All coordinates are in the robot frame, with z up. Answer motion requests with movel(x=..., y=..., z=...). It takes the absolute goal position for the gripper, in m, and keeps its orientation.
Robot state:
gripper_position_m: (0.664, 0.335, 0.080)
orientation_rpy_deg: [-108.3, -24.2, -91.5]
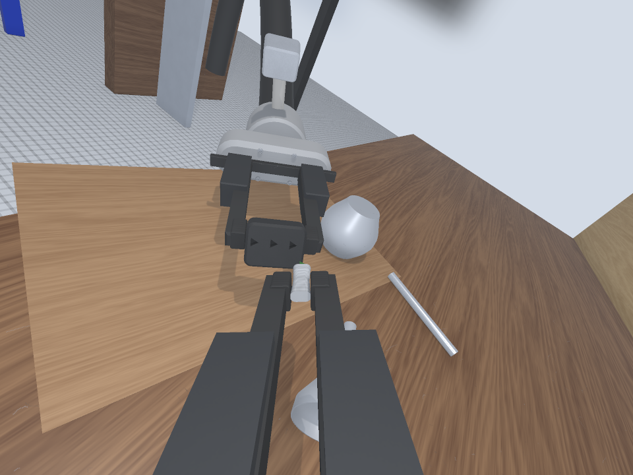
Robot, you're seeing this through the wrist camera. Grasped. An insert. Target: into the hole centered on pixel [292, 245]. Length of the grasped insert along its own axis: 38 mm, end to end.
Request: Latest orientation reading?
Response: [-108.3, -24.2, -91.5]

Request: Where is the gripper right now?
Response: (0.664, 0.335, 0.080)

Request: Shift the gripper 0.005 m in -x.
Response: movel(x=0.659, y=0.335, z=0.080)
